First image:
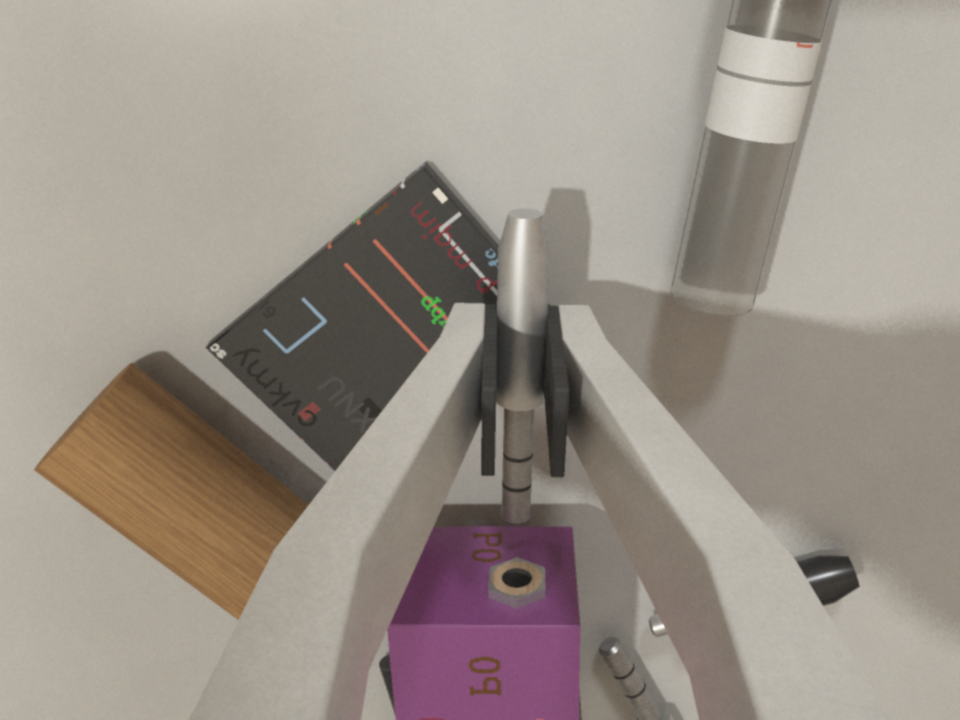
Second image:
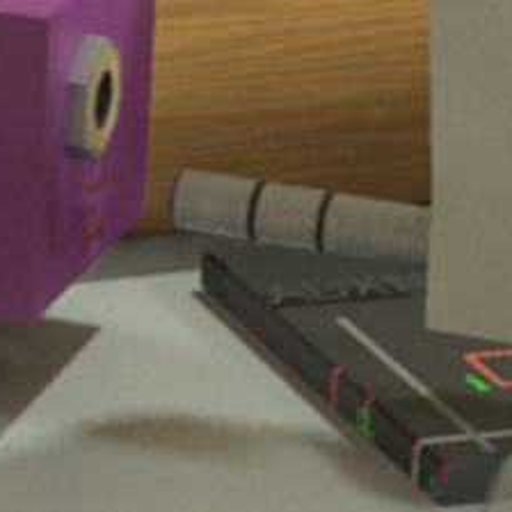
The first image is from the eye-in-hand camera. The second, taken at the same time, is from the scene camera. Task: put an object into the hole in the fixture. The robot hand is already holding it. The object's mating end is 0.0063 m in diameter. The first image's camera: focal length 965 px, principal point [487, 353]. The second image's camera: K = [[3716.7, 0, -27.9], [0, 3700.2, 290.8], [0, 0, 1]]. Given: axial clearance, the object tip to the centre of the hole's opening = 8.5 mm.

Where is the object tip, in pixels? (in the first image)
[515, 518]
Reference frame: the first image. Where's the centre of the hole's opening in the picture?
[516, 577]
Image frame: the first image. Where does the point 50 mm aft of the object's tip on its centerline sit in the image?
[522, 310]
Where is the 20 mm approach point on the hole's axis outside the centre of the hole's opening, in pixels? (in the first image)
[515, 500]
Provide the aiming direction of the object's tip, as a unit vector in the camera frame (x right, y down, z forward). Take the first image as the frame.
[-0.01, 0.90, 0.45]
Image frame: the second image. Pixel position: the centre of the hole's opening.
[103, 99]
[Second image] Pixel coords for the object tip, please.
[175, 196]
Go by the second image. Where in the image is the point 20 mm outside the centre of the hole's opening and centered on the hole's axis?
[285, 125]
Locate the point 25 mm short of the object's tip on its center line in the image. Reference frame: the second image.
[401, 234]
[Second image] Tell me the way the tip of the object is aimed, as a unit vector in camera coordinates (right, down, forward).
[-0.93, -0.16, 0.34]
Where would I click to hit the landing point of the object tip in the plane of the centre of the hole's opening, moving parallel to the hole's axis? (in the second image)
[99, 185]
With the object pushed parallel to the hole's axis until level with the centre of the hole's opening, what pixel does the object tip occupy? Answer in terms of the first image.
[516, 549]
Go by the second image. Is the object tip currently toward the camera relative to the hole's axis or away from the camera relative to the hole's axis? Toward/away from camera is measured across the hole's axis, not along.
Away
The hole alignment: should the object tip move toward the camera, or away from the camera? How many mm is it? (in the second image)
Toward, 3.3 mm
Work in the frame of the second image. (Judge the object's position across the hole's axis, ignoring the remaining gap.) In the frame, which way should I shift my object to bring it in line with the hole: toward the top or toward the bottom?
top
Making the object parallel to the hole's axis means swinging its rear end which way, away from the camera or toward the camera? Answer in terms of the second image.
Away
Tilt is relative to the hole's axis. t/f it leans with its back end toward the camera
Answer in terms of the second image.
true
